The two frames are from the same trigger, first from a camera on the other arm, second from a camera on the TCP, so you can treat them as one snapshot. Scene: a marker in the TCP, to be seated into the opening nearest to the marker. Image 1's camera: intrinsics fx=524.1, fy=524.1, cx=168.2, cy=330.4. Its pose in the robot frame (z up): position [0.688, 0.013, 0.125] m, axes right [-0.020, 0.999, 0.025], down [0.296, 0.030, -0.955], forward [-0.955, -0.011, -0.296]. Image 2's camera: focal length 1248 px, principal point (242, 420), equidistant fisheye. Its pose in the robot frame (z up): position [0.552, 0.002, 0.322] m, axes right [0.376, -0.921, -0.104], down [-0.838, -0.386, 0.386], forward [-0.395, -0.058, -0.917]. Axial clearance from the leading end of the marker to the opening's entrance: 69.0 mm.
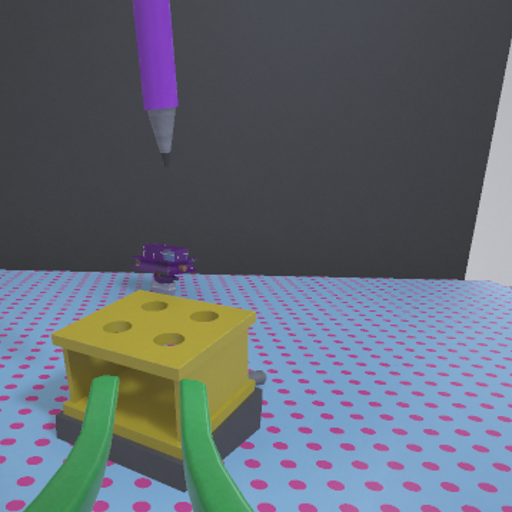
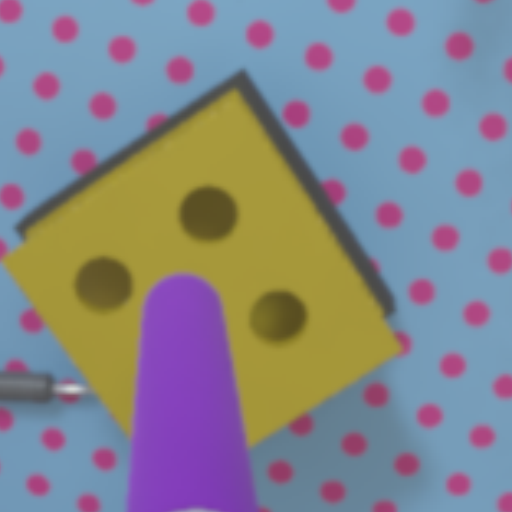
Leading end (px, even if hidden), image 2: (181, 285)
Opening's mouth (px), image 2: (208, 215)
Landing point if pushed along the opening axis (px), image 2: (191, 219)
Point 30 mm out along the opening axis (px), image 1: (164, 270)
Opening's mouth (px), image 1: (169, 339)
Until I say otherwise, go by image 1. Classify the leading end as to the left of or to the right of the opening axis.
Right
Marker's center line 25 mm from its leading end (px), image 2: (183, 321)
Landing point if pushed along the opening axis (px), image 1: (176, 336)
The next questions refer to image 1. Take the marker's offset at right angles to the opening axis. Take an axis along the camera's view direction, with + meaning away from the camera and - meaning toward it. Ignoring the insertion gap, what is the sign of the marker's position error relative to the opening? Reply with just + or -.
+
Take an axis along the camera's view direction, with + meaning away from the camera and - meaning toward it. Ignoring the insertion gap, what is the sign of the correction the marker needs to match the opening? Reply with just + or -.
-
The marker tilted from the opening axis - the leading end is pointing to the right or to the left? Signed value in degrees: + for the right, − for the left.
2.3
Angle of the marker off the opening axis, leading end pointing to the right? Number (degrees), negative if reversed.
2.3
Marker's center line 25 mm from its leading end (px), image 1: (159, 92)
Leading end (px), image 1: (166, 166)
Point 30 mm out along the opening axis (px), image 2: (206, 239)
